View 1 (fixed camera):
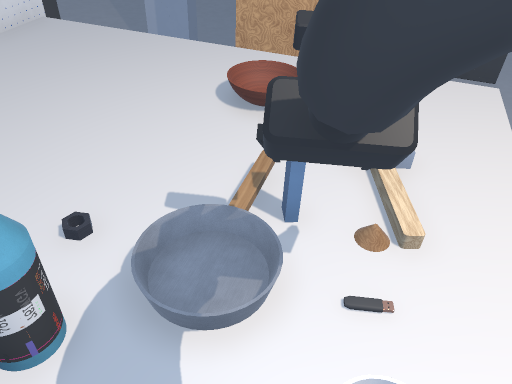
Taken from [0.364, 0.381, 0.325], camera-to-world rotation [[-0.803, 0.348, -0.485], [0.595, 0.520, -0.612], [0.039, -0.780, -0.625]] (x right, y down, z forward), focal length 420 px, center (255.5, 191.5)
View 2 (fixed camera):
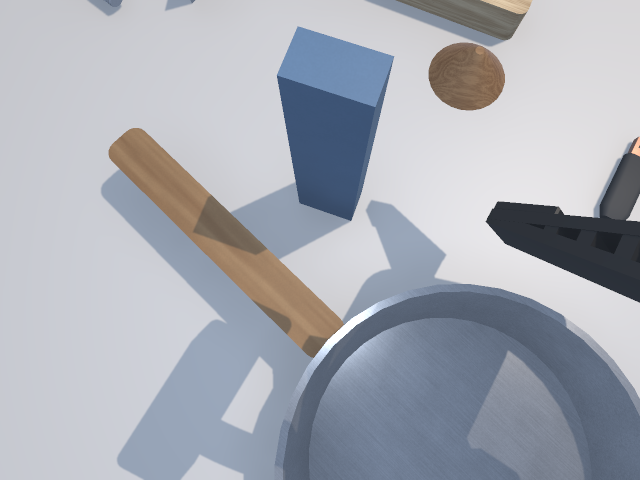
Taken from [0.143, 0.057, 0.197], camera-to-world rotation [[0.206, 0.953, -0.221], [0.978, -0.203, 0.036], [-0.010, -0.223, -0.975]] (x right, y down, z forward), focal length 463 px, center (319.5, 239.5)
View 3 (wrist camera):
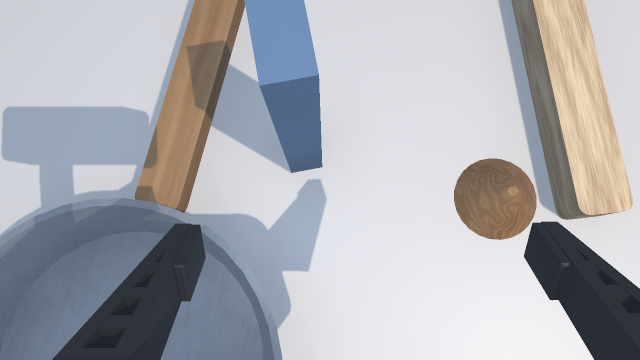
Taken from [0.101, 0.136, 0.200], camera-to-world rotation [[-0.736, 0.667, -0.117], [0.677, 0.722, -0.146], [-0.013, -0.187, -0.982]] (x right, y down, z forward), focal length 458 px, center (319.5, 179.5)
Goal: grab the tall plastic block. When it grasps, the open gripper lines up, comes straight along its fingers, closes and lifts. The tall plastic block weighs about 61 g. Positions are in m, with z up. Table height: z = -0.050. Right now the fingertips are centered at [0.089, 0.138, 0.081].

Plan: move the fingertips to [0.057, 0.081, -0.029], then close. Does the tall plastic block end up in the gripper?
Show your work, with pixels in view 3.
Open fingertips: [235, 129] and [395, 128]
Their height above the table: 0.021 m
Way in: clear.
The fingers overlap it by 0.036 m from their tips.
Width at the pads: 0.018 m
Once gripped, the pads press on it head-on.
Weight: about 61 g
Center of mass: [294, 105]
The pads can hold that.
Answer: Yes.
